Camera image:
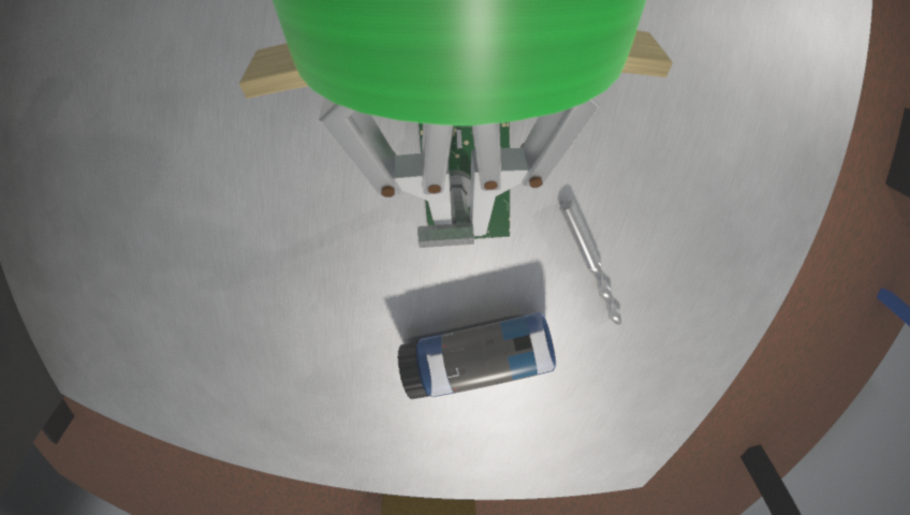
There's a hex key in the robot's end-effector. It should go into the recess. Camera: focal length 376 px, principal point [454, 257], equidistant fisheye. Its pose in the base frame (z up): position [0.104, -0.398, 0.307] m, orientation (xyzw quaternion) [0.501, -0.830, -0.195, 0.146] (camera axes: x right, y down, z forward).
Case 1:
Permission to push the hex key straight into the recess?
Yes. It's lined up and straight, so push it straight in.
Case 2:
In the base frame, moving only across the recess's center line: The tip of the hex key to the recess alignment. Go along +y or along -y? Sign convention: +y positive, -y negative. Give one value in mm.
0.0
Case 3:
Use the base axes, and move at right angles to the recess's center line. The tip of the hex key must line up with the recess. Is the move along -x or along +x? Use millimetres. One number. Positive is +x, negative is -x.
0.0
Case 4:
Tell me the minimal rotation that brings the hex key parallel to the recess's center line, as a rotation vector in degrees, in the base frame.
[0, 0, 0]
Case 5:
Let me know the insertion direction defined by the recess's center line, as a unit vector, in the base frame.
[0.00, 0.00, -1.00]
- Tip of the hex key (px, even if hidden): [456, 194]
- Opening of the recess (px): [456, 193]
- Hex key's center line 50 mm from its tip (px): [462, 236]
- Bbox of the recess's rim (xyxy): [448, 185, 465, 200]
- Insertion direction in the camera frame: [-0.05, -0.47, 0.88]
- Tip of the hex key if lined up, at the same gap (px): [456, 194]
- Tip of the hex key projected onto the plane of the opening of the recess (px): [456, 193]
